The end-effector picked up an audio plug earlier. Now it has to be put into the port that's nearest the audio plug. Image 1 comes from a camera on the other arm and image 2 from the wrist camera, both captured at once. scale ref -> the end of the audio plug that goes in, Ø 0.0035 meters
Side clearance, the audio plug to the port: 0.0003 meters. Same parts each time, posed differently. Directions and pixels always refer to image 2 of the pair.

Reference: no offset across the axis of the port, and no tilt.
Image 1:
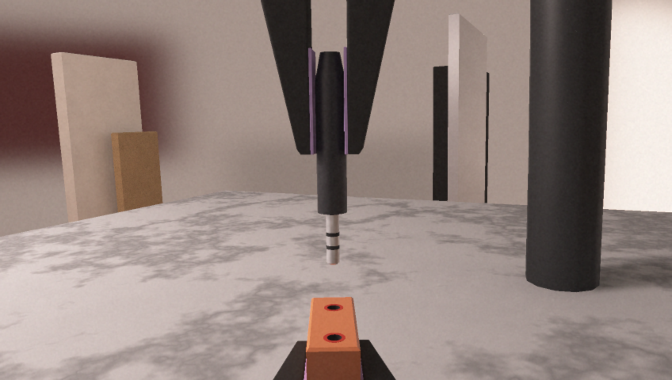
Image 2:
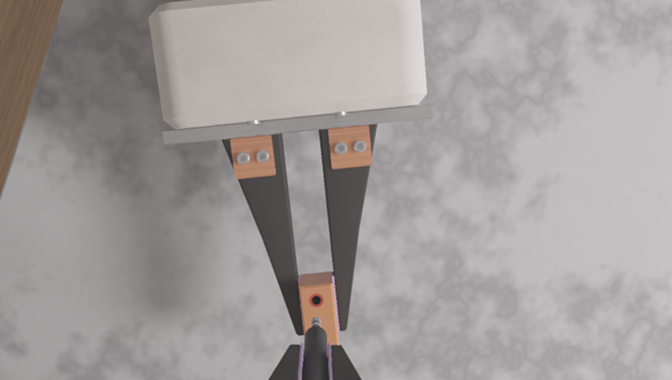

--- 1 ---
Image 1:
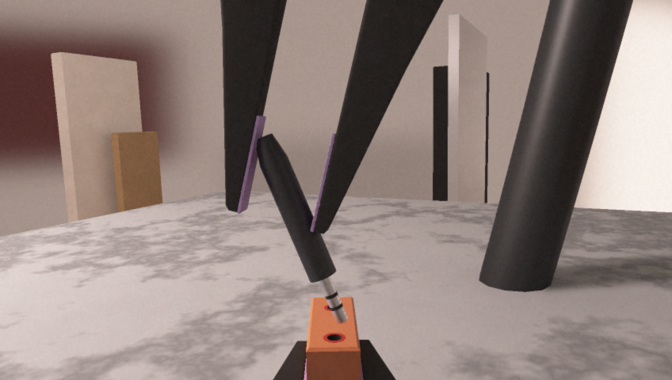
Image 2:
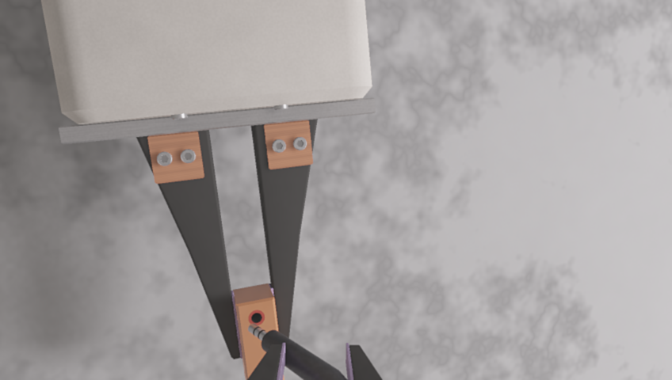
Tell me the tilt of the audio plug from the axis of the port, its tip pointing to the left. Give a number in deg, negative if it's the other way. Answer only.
21
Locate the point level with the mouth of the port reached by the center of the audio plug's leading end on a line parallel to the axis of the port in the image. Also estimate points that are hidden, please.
(250, 323)
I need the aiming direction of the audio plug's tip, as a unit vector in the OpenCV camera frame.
[-0.61, -0.10, 0.78]

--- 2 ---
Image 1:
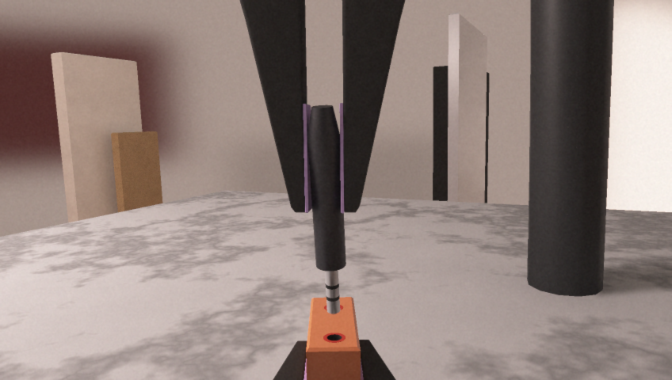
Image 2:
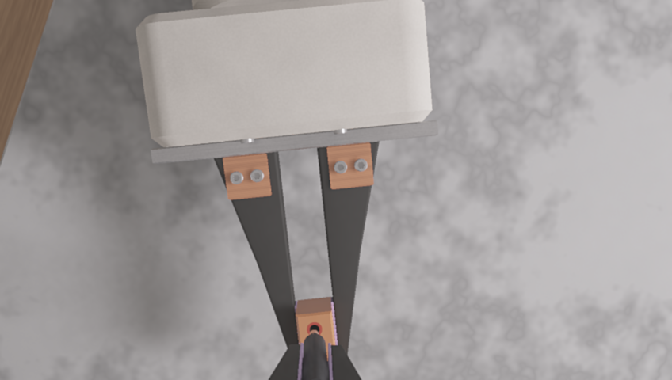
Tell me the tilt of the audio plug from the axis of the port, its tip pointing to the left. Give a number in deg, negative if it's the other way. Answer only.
1
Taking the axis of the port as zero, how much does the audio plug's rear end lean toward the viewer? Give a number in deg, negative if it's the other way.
9
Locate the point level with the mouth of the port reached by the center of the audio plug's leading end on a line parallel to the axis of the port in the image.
(314, 325)
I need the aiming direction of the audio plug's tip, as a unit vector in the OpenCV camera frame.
[-0.06, 0.04, 1.00]

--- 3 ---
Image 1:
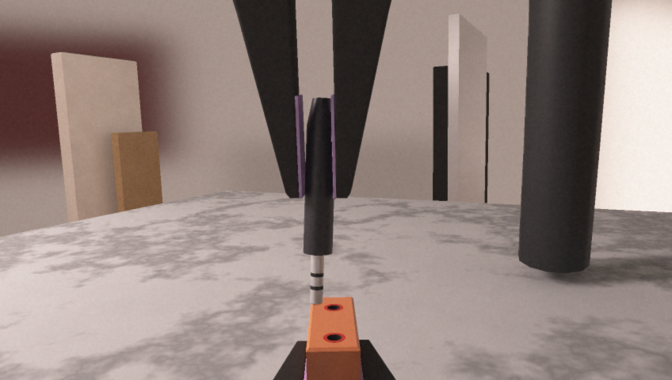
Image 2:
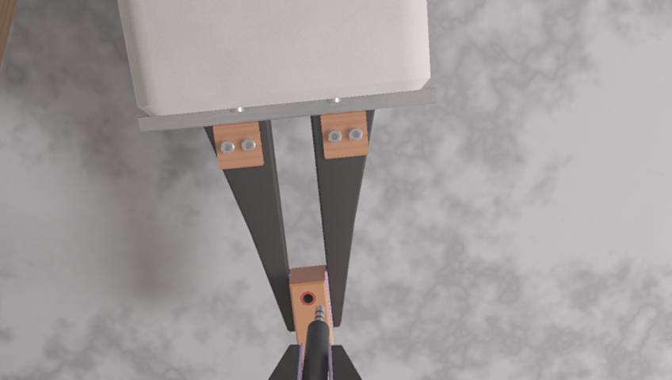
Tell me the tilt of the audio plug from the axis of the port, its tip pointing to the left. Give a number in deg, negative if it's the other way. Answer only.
-2
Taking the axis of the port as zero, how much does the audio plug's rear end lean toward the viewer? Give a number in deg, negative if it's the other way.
-4
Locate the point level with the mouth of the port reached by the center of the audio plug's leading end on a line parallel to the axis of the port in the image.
(319, 296)
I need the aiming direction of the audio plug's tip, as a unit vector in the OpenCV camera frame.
[0.01, -0.29, 0.96]

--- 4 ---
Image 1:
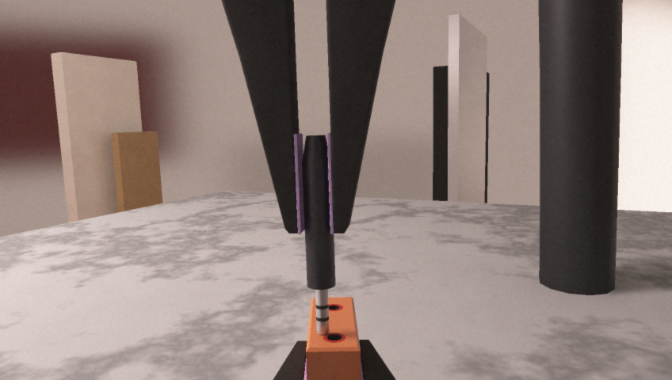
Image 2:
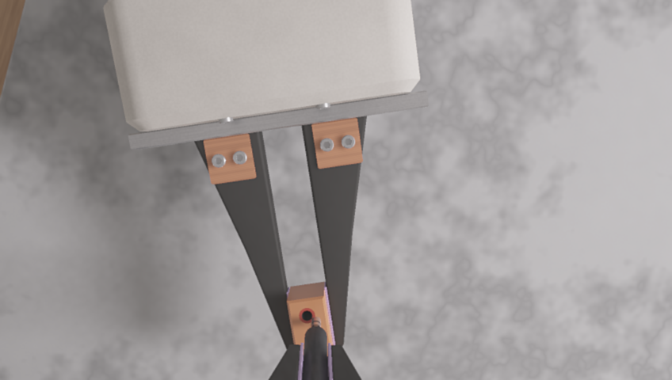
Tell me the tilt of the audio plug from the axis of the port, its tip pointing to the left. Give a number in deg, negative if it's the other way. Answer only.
1
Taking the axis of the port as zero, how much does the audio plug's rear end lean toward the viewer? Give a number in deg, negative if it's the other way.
0
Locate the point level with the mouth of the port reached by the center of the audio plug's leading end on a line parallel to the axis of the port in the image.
(316, 320)
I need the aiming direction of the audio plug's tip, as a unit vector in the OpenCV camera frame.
[-0.04, -0.13, 0.99]

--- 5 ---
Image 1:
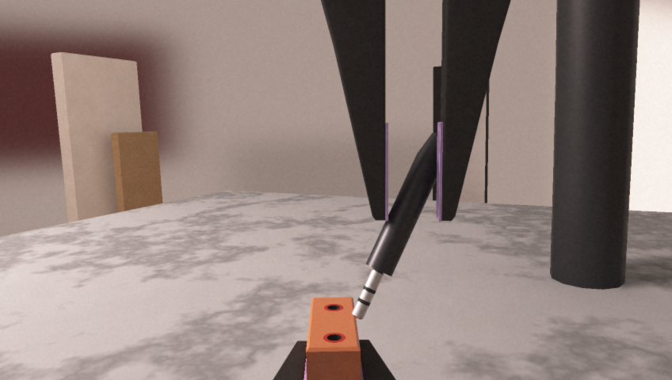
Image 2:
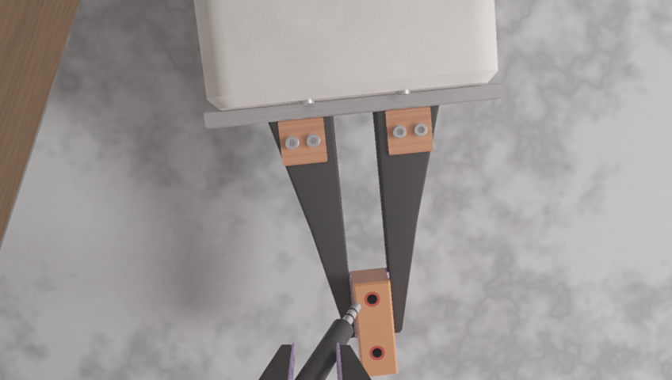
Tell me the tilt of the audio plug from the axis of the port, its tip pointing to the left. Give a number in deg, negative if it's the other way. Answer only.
-28
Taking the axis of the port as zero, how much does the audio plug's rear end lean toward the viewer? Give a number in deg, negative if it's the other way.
-8
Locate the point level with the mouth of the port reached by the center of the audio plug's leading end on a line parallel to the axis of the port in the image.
(356, 299)
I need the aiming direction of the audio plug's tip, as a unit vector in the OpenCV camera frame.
[0.39, -0.35, 0.85]
